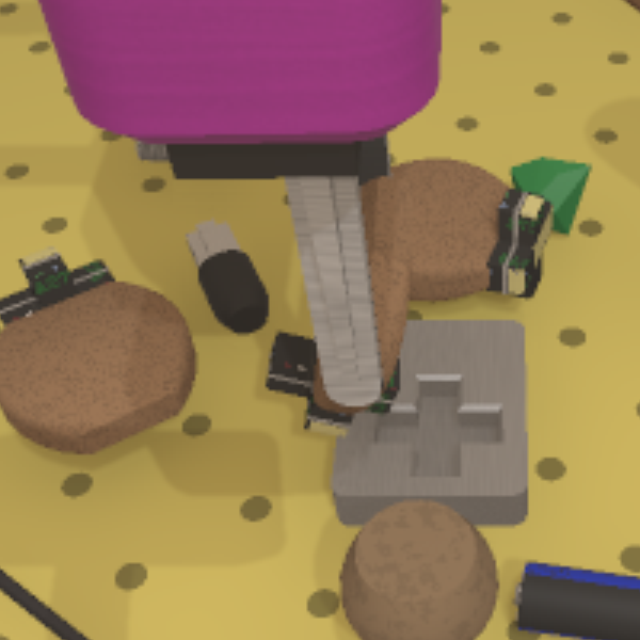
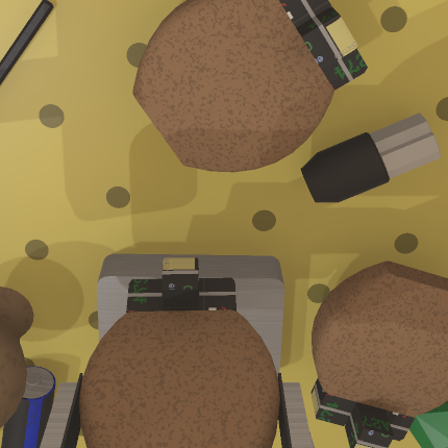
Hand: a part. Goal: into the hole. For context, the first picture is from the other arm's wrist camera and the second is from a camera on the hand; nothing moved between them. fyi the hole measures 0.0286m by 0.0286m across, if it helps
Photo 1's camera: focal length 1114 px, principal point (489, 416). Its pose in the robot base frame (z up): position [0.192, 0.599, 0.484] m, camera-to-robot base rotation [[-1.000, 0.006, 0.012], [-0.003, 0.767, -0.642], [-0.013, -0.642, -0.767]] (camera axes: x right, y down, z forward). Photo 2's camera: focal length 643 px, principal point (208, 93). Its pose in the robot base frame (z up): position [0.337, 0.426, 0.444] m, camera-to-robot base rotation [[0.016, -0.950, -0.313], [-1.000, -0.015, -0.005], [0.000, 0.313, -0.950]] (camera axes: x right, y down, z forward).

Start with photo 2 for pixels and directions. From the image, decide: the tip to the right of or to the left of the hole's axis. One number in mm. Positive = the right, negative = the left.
2.9
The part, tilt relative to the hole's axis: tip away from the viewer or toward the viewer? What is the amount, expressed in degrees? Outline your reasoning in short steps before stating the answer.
If it were straight, the part would be seen about 35° from end-on
It's seen about 56° from end-on
Its back end leans 56 - 35 = 21° away from the viewer, so its tip points toward the viewer
So: toward, 21°
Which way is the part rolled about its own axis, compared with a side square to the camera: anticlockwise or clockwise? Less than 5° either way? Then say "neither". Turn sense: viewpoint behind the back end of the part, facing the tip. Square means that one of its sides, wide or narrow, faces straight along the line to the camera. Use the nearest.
neither
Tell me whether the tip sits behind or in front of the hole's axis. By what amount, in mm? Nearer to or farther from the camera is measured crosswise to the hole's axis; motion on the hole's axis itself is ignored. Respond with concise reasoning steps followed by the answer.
Photo 2: tip at (182, 287), hole at (168, 343)
Photo 1: tip at (327, 387), hole at (436, 424)
Let g be the gap along the axis, d the offset away from photo 2's camera, and s the offset to the right in photo 2
s ≈ 2.9 mm
In photo 2 it looks -14.3 mm out along the axis: 0.64 g + 0.77 d - 0.01 s = -14.3
In photo 1 it looks -24.1 mm across the axis (right is positive): 0.99 d + 0.16 s = -24.1
Solving: g = 7.6 mm, d = -24.8 mm
So: in front, 24.8 mm
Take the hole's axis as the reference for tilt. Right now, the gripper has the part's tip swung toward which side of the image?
Left
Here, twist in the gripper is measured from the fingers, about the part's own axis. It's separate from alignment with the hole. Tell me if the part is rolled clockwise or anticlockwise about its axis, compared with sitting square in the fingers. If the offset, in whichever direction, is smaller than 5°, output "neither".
neither
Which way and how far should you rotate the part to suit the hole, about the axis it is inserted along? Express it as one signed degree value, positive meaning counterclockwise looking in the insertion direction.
-2°
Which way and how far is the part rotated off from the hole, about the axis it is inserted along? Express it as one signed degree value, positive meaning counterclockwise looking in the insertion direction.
+2°
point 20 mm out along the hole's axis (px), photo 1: (432, 365)
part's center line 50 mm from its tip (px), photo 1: (390, 226)
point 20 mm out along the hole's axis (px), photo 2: (163, 394)
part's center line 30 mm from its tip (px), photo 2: (180, 397)
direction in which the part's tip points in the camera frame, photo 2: [-0.01, -0.64, 0.77]
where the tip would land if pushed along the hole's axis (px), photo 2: (183, 271)
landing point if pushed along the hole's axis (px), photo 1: (331, 409)
